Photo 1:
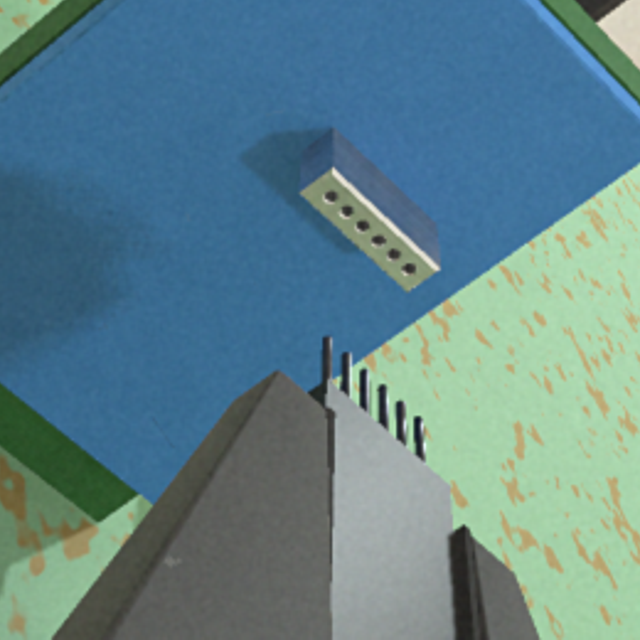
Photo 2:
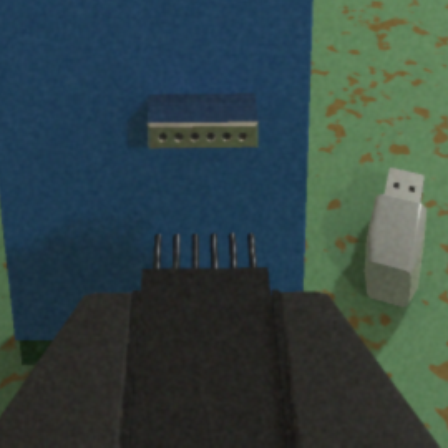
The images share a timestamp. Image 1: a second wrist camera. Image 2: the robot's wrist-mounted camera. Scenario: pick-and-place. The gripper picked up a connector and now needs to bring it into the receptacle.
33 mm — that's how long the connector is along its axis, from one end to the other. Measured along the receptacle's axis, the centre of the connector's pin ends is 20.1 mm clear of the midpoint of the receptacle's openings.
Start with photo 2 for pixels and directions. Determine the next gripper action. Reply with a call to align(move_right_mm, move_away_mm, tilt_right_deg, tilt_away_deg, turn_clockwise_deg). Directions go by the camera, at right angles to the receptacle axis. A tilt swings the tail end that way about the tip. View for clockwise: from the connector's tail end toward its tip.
align(0.0, 0.1, 0, 0, 0)
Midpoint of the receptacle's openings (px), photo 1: (370, 233)
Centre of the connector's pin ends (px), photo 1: (373, 380)
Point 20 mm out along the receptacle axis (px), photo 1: (372, 380)
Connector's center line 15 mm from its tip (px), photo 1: (375, 525)
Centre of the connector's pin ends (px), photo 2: (204, 236)
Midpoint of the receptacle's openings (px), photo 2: (202, 137)
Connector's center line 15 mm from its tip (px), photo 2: (206, 334)
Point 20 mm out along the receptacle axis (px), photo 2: (204, 236)
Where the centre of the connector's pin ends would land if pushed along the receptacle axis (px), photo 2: (202, 136)
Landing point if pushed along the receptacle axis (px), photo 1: (371, 233)
